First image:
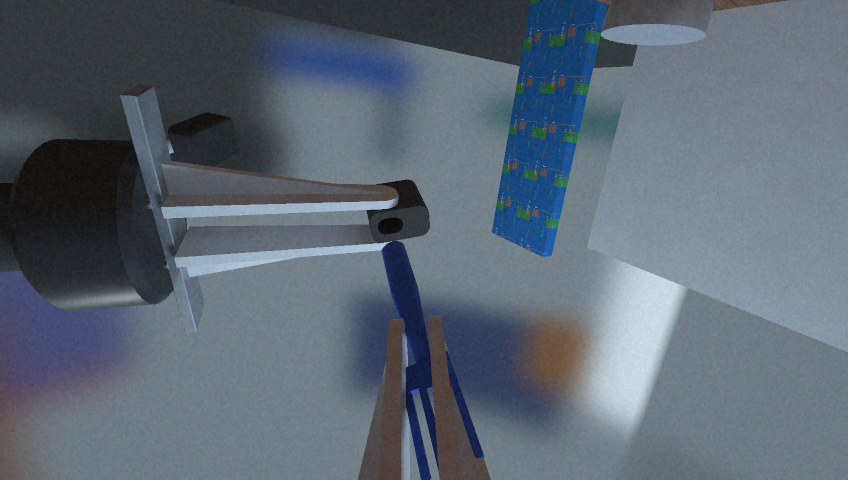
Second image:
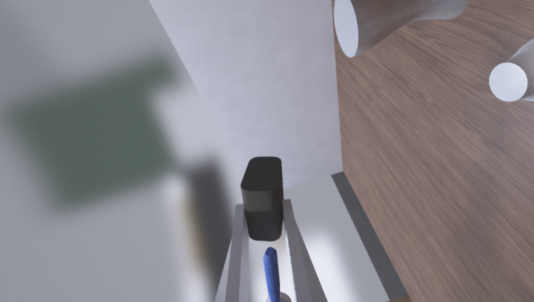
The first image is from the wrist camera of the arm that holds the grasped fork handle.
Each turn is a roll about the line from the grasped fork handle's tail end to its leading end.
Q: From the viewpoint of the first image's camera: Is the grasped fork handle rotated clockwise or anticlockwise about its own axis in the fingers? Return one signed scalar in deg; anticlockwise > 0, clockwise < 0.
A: 14
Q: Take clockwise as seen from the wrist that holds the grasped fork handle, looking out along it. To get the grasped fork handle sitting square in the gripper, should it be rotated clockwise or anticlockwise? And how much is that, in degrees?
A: clockwise, 14 degrees
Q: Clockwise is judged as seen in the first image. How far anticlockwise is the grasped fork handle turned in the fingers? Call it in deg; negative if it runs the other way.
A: 14
